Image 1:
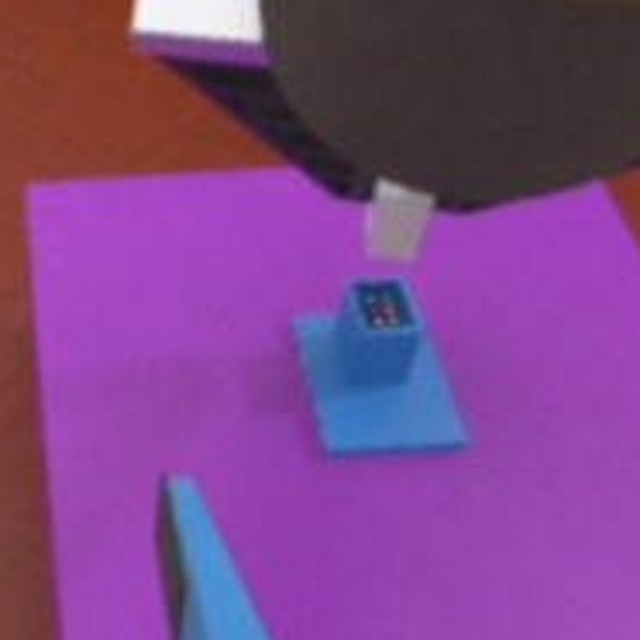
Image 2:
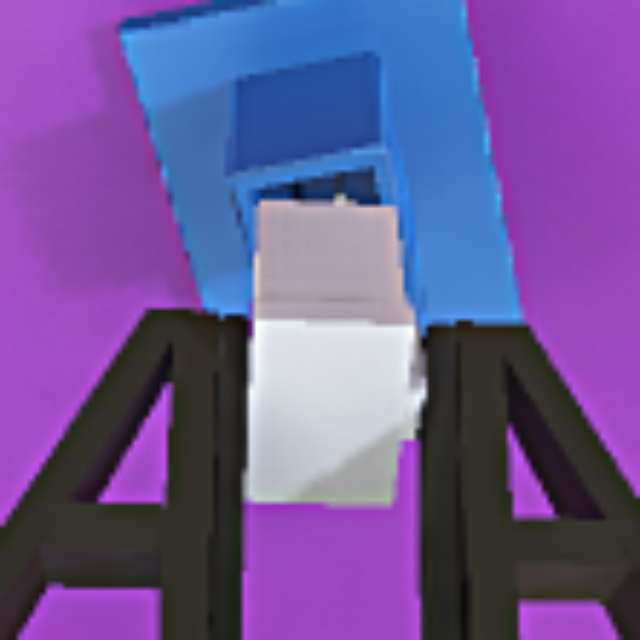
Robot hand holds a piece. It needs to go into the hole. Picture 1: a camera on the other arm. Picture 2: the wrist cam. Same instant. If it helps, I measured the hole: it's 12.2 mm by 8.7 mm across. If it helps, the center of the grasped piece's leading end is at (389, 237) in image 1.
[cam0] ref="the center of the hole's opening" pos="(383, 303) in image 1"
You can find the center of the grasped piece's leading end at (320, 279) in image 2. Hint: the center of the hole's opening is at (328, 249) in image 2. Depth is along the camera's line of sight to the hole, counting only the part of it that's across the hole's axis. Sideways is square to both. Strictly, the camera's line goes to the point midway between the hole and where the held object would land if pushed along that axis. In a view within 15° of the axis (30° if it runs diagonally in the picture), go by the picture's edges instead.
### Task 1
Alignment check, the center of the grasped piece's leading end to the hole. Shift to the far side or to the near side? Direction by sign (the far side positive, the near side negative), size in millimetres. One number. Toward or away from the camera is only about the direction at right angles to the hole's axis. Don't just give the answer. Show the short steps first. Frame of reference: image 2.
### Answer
Image 2: leading end at (320, 279), hole at (328, 249)
Image 1: leading end at (389, 237), hole at (383, 303)
Let g be the gap along the axis, d the offset away from image 2's camera, and s the offset to the right in image 2
s ≈ -0.7 mm
In image 2 it looks 1.9 mm out along the axis: 0.55 g + 0.83 d = 1.9
In image 1 it looks 11.7 mm out along the axis: 0.74 g - 0.65 d + 0.15 s = 11.7
Solving: g = 11.4 mm, d = -5.2 mm
So: 5.2
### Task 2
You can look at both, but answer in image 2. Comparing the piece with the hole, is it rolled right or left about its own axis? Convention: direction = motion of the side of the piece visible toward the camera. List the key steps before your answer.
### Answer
Across its leading end, its midline runs from (253, 276) to (386, 282)
Matched to the hole, that would run from (255, 291) to (385, 266)
So it's rolled about 16° right
So: right
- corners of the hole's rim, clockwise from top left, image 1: (352, 282), (399, 280), (415, 325), (367, 328)
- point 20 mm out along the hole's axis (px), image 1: (405, 218)
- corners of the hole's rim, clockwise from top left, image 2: (248, 190), (372, 166), (405, 306), (287, 328)
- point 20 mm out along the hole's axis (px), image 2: (337, 428)
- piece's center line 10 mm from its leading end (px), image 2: (323, 373)
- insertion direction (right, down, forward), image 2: [-0.02, -0.57, 0.82]
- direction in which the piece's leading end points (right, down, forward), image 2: [-0.02, -0.57, 0.82]
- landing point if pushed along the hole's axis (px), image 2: (316, 187)
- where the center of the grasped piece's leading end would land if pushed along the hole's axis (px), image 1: (378, 284)
